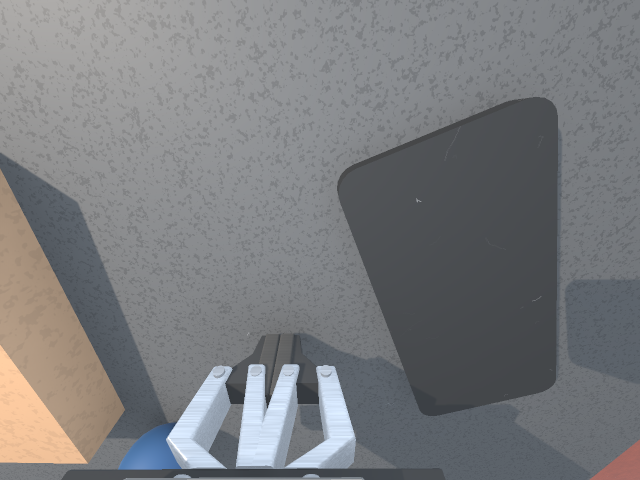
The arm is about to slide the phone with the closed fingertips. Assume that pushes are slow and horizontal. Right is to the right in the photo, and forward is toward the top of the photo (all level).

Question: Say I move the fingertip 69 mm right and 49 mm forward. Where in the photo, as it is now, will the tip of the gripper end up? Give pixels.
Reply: [439, 259]

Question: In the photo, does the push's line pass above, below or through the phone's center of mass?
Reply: Above it

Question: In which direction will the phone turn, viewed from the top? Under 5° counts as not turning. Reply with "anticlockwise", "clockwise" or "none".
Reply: clockwise
